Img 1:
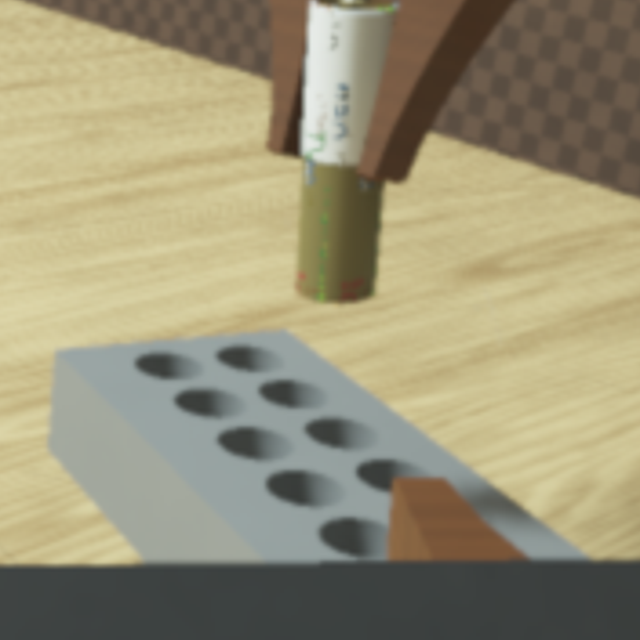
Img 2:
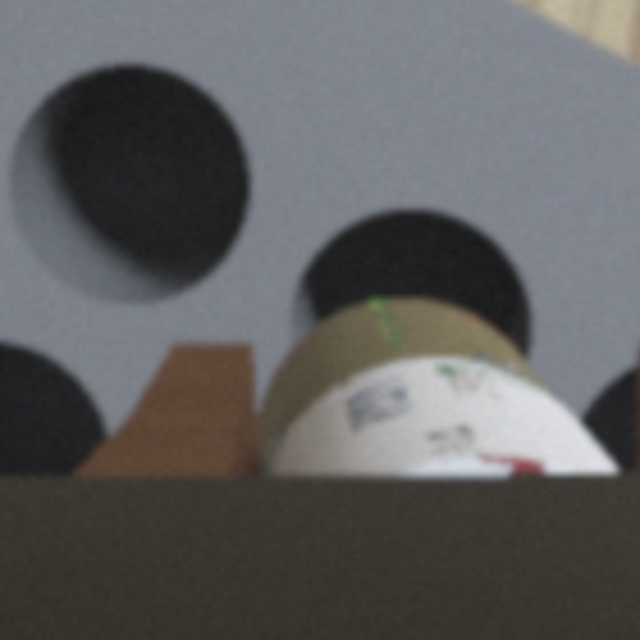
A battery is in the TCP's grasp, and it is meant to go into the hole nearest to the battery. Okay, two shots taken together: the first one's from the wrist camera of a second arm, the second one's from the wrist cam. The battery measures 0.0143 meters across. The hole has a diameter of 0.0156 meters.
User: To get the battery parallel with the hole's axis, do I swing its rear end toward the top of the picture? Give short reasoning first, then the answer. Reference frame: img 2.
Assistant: Leading end at (401, 443)
10 mm back along its center line: (413, 477)
If it were straight, that would be at (398, 489)
The difference has a component of 12.1 px toward the top of the picture
At about 21.69 px/mm, that's 12.1 / 21.69 = 0.6 mm
Its rear end leans asin(0.6 / 10) = 3° that way, so its leading end points toward the bottom of the picture
So: no

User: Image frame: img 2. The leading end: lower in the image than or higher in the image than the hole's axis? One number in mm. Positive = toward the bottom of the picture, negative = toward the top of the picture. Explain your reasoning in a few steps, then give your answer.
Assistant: Leading end at (401, 443), hole at (411, 328)
Gap along the axis ≈ 39.8 mm
Pushed straight in, it lands at (411, 316)
Its miss has a component of 11.5 px toward the top of the picture
Scale that way ≈ 15.38 px/mm
Offset = 11.5 / 15.38 = 0.7 mm
So: -0.7
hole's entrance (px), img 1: (305, 488)
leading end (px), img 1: (335, 291)
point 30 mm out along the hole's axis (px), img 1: (329, 341)
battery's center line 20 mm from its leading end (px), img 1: (342, 182)
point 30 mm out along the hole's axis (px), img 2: (404, 419)
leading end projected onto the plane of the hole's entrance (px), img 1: (303, 489)

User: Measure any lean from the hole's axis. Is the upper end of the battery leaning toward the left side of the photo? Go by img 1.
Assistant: Yes

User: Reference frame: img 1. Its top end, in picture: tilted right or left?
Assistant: left
